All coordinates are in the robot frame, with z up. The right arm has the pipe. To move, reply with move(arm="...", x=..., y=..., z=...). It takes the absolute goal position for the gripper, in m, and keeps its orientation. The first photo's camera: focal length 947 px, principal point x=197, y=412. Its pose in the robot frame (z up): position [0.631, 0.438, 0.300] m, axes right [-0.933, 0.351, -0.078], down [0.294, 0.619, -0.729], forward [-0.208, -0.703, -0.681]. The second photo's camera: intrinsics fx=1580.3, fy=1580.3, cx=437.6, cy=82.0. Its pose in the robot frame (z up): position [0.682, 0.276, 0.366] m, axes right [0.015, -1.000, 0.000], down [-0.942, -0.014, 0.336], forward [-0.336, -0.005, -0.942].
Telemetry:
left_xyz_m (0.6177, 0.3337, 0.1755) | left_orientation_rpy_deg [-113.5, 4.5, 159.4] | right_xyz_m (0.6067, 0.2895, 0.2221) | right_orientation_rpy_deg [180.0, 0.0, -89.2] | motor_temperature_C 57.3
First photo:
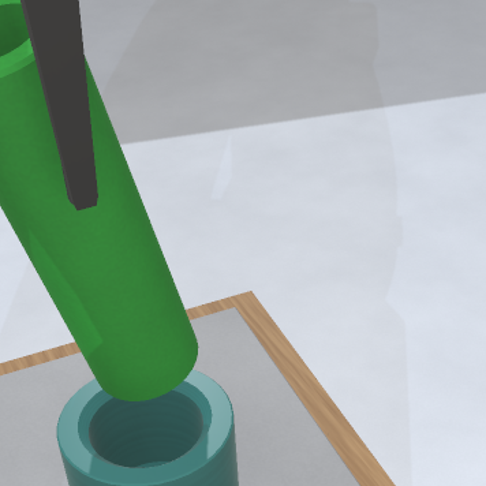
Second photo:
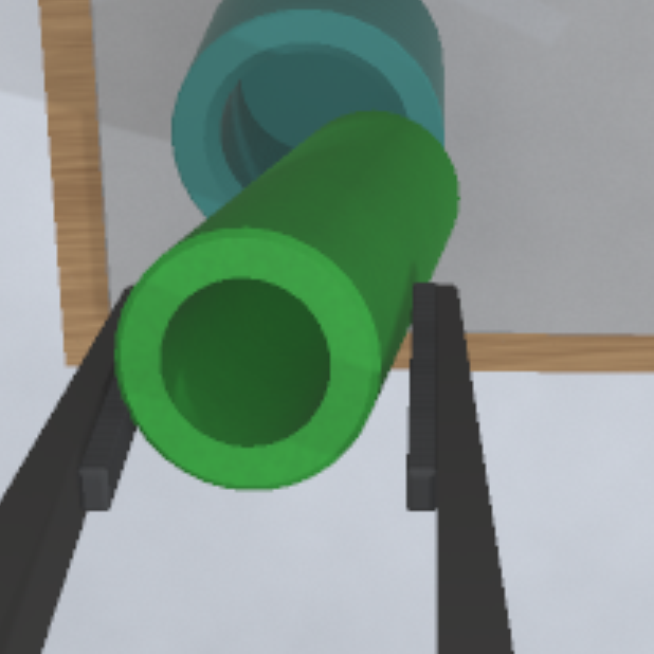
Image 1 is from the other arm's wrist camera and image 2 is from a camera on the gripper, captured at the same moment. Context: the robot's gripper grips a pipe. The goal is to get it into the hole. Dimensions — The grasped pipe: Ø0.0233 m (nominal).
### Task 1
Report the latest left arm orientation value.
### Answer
[-113.5, 4.5, 159.4]
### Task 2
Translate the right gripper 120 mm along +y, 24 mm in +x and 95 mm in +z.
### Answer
move(arm="right", x=0.6307, y=0.4095, z=0.3171)
